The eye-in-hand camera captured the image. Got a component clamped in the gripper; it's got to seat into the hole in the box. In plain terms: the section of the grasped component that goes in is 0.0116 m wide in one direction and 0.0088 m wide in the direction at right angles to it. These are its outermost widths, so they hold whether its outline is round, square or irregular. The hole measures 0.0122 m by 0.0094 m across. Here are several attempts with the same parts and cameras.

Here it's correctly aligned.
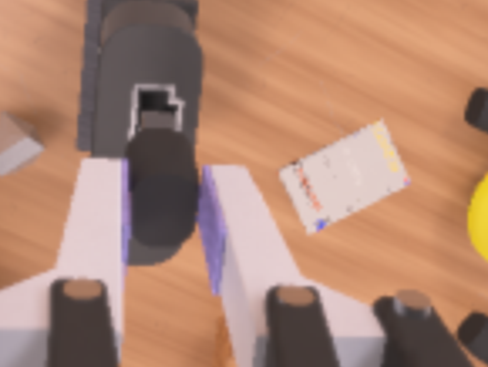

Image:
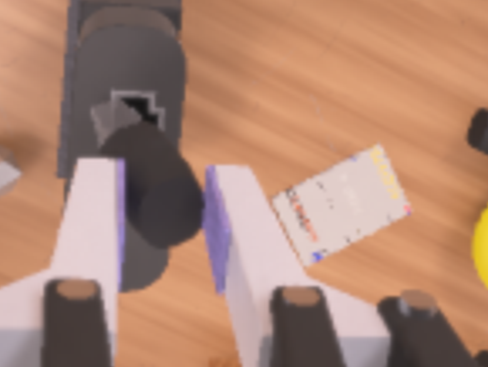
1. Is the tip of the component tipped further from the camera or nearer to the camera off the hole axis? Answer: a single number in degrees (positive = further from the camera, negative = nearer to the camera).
-10.4
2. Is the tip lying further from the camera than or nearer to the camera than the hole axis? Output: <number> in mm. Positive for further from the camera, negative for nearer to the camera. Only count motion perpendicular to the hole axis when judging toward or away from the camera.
0
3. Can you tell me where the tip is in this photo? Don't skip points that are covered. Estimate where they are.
[110, 126]
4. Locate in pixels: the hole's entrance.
[131, 124]

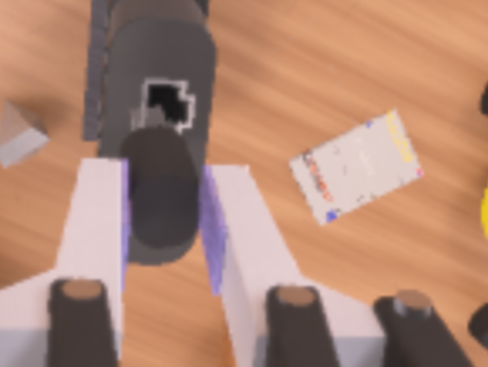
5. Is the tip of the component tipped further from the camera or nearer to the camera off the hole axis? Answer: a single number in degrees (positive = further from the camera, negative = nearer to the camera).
-0.6
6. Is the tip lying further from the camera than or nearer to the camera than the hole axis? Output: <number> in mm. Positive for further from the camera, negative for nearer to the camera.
2
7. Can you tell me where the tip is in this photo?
[147, 132]
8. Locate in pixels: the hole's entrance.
[162, 110]
